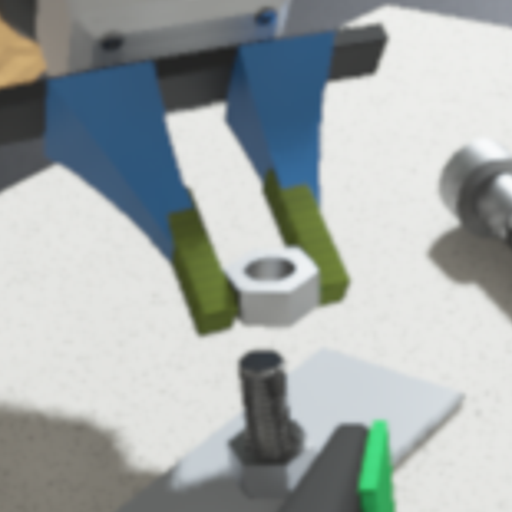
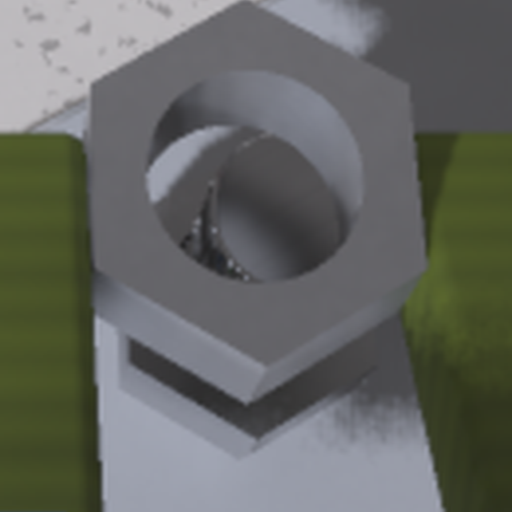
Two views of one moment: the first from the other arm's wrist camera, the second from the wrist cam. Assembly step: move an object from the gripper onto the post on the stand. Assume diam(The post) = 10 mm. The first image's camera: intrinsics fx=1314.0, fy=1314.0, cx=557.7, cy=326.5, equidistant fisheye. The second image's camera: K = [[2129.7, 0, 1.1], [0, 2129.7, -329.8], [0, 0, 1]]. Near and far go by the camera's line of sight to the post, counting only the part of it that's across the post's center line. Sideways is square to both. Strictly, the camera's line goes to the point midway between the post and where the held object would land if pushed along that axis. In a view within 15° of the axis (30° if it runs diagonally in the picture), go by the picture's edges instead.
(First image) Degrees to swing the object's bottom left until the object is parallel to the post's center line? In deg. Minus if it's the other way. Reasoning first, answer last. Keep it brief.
Bottom at (272, 307)
10 mm back along its center line: (270, 262)
If it were straight, that would be at (268, 262)
The difference has a component of 1.4 px right
At about 5.17 px/mm, that's 1.4 / 5.17 = 0.3 mm
Its top leans asin(0.3 / 10) = 2° that way, so its bottom points left
=> -2

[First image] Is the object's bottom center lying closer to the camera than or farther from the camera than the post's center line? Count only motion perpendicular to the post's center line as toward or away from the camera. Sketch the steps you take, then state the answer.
The first image: bottom at (272, 307), post at (260, 360)
The second image: bottom at (236, 223), post at (295, 210)
Let g be the gap along the axis, d the offset away from the first image's camera, and s the offset to the right in the first image
s ≈ 3.4 mm
In the first image it looks 10.1 mm out along the axis: 0.85 g + 0.53 d = 10.1
In the second image it looks -2.2 mm out along the axis: 0.3 g - 0.93 d - 0.22 s = -2.2
Solving: g = 9.1 mm, d = 4.5 mm
=> farther
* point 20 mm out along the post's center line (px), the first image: (251, 270)
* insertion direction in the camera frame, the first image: [-0.03, 0.86, 0.51]
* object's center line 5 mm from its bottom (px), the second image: (247, 195)
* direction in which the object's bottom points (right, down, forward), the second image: [-0.01, 0.51, 0.86]
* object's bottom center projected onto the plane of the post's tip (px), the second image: (216, 265)
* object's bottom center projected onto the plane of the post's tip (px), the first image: (276, 346)
